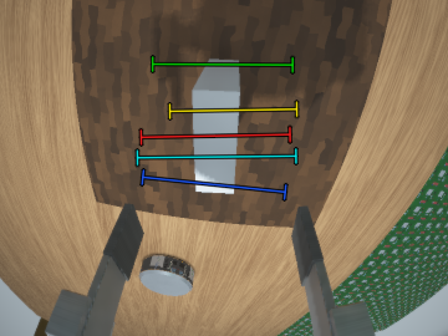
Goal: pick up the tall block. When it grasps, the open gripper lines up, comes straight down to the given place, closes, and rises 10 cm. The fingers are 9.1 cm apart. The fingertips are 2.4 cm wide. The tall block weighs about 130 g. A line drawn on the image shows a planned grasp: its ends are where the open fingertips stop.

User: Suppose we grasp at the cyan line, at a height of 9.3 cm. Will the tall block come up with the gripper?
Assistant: No.
